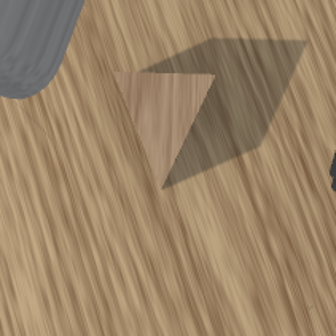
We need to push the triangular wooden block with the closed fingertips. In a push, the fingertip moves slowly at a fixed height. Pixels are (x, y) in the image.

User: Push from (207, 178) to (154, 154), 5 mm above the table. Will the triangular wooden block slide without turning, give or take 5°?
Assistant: No
